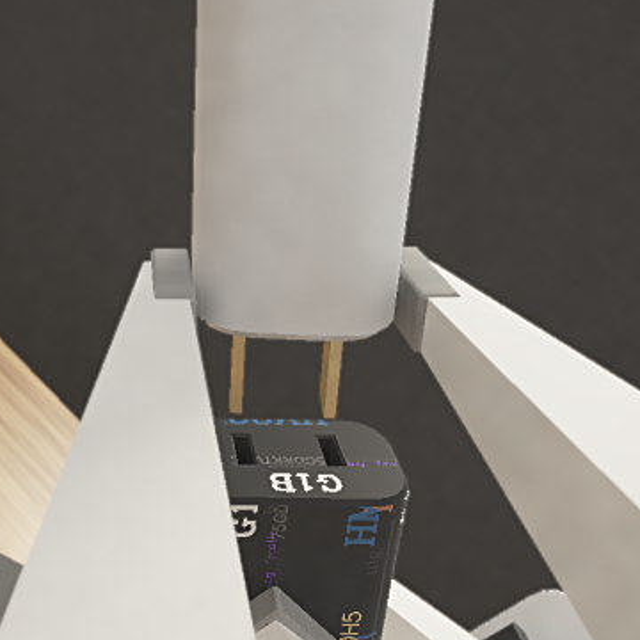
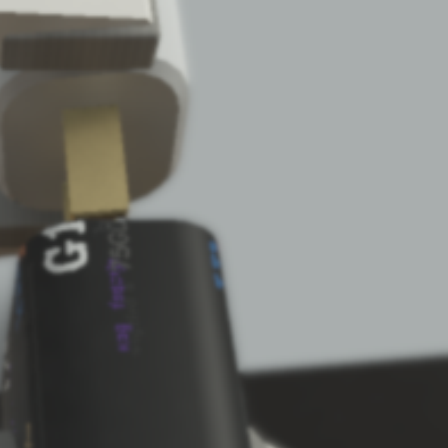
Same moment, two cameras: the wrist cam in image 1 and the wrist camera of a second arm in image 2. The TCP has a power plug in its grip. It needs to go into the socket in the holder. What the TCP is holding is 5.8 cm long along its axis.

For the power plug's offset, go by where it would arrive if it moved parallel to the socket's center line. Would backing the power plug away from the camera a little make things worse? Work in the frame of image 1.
No
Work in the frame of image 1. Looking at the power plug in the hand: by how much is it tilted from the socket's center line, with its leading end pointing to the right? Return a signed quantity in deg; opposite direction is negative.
2
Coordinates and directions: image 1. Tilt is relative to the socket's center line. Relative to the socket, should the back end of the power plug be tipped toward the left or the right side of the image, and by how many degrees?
Toward the right side, 2 degrees
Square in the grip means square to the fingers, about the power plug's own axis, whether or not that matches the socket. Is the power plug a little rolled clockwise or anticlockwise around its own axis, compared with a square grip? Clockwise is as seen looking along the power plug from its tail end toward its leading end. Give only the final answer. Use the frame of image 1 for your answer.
clockwise
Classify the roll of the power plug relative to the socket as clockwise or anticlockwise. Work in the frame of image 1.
clockwise
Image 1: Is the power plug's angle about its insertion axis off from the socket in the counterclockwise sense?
No.
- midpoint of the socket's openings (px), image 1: (286, 449)
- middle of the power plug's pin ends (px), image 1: (281, 405)
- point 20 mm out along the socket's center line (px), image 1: (300, 327)
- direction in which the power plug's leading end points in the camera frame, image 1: [0.01, 0.93, 0.38]
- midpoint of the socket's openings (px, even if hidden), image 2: (116, 303)
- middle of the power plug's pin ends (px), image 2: (98, 252)
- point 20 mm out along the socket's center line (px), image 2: (100, 159)
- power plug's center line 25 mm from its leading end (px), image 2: (83, 90)
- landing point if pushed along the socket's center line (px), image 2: (104, 312)
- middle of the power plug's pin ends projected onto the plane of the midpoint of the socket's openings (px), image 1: (276, 453)
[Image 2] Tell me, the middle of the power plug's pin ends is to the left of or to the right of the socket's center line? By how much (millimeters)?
left, 1.4 mm
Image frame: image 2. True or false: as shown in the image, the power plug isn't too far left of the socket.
False
